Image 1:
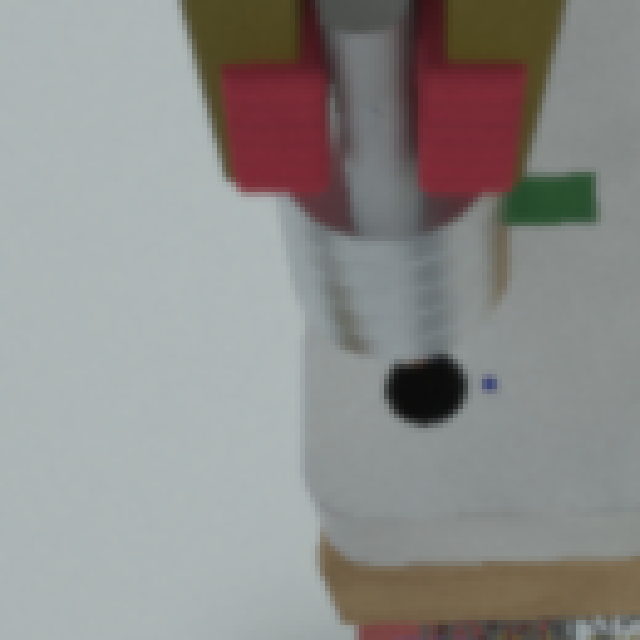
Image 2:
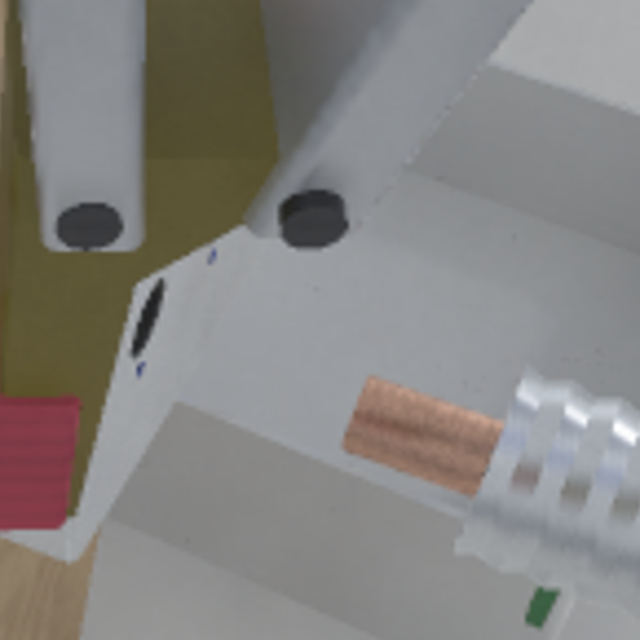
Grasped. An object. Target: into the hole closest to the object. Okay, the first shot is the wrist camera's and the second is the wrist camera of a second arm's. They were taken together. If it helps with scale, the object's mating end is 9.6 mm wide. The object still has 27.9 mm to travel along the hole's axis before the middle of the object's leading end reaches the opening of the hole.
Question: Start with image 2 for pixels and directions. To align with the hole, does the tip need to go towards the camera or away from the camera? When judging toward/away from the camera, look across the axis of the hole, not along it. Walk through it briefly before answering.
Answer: Image 2: tip at x=354, y=412, hole at x=148, y=319
Image 1: tip at x=407, y=327, hole at x=425, y=387
Let g be the gap along the axis, d the offset away from image 2's camera, and s the offset downward in image 2
s ≈ 2.3 mm
In image 2 it looks 26.8 mm out along the axis: 0.98 g + 0.2 d = 26.8
In image 1 it looks -0.8 mm across the axis (right is positive): 0.76 d + 0.65 s = -0.8
Solving: g = 28.0 mm, d = -3.0 mm
Answer: Away
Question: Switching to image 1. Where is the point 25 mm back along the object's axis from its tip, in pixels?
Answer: x=396, y=222
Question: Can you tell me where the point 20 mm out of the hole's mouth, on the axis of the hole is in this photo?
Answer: x=413, y=324
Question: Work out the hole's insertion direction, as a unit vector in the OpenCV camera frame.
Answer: [0.10, 0.46, 0.88]
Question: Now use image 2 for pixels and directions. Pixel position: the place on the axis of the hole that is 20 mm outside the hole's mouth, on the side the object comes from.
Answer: x=301, y=373
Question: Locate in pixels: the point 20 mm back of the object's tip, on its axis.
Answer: x=519, y=470
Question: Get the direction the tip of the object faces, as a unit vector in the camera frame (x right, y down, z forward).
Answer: [-0.91, -0.36, 0.23]
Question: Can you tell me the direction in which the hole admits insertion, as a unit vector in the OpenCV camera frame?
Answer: [-0.89, -0.35, 0.27]
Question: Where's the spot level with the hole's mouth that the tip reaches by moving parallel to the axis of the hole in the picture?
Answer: x=137, y=335
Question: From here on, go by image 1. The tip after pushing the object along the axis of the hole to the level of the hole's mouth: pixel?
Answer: x=424, y=415
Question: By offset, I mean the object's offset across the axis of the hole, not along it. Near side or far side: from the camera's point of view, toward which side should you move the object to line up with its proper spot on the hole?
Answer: Far side
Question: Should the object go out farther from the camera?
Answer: Yes
